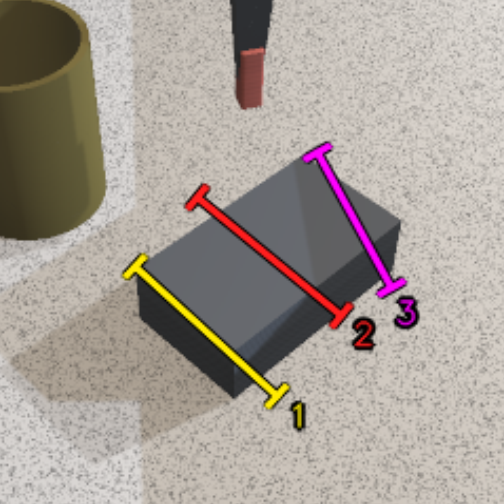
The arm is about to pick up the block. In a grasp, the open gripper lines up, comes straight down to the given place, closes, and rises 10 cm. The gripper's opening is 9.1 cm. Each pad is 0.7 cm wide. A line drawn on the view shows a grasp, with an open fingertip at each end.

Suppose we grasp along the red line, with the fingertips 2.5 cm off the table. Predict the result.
It's held firmly, and lifts cleanly.
